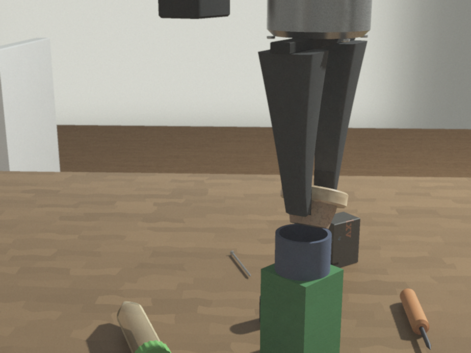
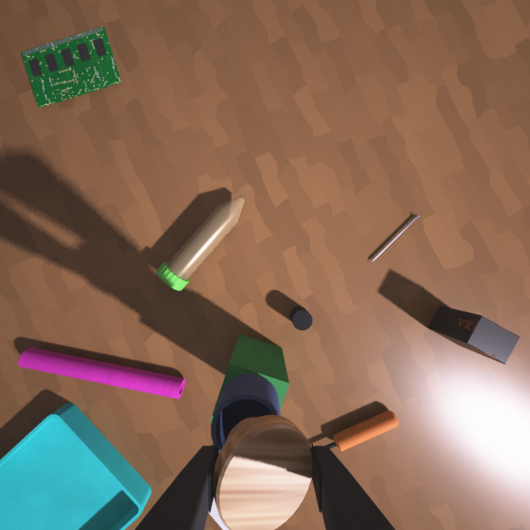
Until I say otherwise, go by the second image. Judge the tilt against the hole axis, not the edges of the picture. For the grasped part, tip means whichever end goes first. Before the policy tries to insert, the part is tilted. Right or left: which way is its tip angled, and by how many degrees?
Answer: Left, 23.3 degrees
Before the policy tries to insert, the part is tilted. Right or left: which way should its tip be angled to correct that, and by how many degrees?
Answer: Right, 23.3 degrees
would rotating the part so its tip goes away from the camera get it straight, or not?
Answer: no
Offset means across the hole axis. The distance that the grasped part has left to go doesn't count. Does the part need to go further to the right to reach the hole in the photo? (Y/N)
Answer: N
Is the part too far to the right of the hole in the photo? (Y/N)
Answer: Y
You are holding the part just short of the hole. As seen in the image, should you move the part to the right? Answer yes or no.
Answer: No
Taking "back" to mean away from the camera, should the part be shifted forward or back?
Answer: forward
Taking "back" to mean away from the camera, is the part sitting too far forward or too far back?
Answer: too far back
